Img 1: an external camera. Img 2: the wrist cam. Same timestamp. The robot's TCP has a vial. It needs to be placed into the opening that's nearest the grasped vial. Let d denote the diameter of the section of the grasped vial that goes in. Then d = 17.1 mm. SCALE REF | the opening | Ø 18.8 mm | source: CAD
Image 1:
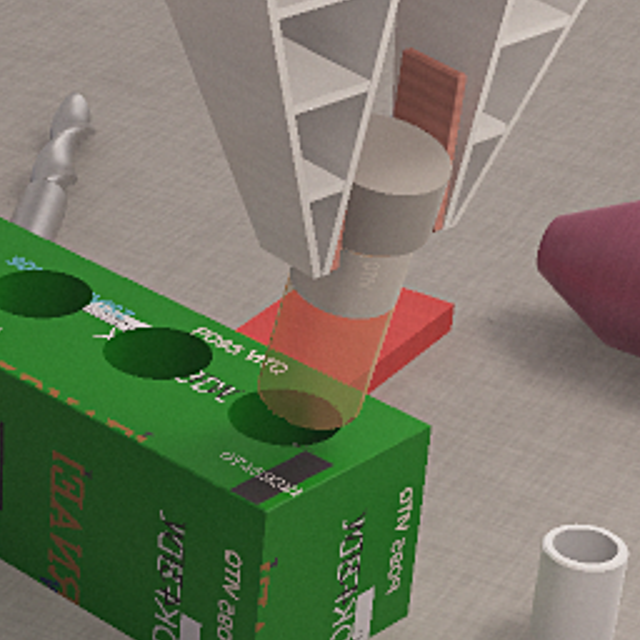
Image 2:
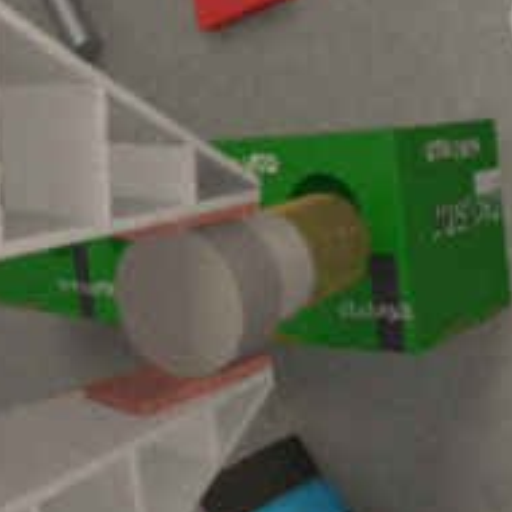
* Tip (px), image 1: [308, 398]
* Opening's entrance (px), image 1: [285, 417]
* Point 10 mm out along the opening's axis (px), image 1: [290, 363]
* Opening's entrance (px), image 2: [323, 223]
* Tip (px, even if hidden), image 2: [327, 240]
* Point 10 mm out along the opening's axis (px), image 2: [289, 231]
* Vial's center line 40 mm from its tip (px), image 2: [206, 290]
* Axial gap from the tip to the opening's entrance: 7 mm
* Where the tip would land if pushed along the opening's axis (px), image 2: [351, 234]
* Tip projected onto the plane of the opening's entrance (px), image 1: [304, 435]
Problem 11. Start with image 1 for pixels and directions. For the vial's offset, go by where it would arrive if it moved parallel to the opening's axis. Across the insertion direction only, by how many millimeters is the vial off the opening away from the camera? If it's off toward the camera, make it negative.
-5 mm
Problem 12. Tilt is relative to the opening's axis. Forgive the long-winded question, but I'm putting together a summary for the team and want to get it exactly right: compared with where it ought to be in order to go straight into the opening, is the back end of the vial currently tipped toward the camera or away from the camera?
Toward
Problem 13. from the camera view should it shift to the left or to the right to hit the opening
to the left
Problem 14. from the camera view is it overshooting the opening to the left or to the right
to the right
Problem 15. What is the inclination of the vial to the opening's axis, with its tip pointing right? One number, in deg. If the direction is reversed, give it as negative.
-9
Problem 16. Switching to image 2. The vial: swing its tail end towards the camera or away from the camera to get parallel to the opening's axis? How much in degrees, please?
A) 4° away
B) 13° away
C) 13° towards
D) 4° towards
B
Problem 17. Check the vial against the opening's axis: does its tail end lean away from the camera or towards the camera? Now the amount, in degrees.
Towards, 13°
